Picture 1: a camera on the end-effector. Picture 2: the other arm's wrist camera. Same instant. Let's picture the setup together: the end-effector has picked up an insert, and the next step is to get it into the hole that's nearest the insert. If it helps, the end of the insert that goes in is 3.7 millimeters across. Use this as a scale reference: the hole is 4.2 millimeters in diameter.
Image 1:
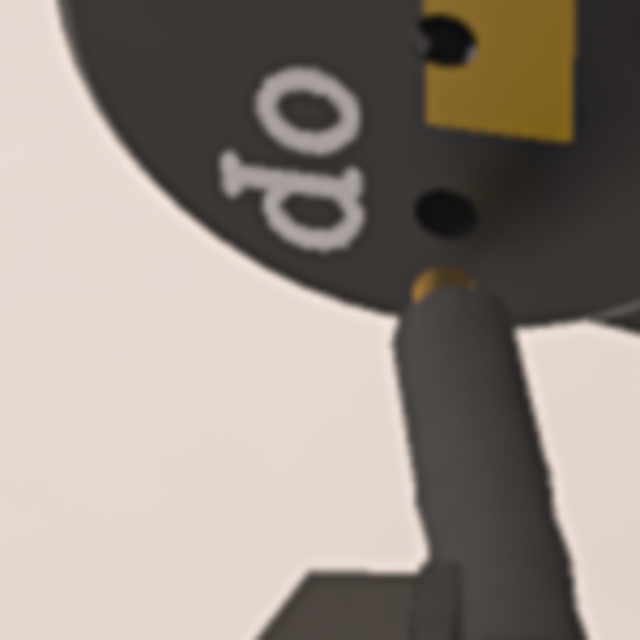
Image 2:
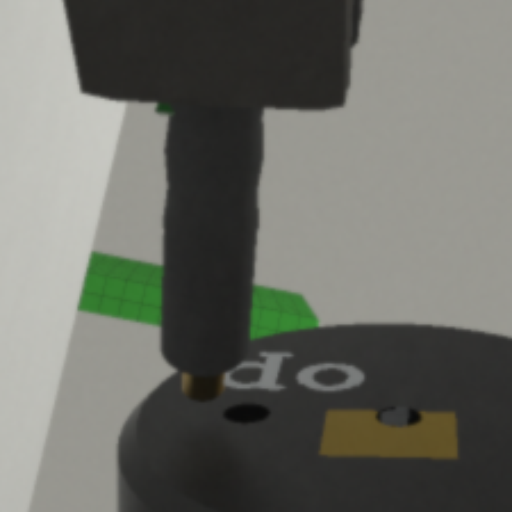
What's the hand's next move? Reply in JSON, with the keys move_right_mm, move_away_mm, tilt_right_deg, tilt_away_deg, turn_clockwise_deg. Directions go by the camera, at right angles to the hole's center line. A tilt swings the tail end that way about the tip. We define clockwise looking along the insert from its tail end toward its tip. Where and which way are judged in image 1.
{"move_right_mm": -1.4, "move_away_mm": -3.6, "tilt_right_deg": -18, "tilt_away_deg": 11, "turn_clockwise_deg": 0}
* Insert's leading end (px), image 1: x=443, y=288
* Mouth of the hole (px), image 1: x=445, y=214
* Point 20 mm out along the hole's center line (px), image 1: x=364, y=452
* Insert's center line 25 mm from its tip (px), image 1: x=500, y=575
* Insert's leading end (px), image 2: x=203, y=387
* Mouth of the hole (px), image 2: x=246, y=413
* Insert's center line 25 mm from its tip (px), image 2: x=214, y=153
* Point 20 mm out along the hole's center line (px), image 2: x=247, y=196
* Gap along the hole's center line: 3 mm
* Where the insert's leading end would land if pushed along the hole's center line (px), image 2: x=203, y=414
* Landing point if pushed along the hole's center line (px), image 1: x=452, y=261

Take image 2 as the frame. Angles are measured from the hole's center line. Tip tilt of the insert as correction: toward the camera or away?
As correction, the tip should be tilted 21° toward the camera.

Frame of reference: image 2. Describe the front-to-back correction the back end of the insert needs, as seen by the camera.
Leaning away from the camera

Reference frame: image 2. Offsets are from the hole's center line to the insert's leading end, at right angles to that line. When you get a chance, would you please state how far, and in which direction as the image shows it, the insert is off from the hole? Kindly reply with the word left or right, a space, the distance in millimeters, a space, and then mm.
left 4 mm
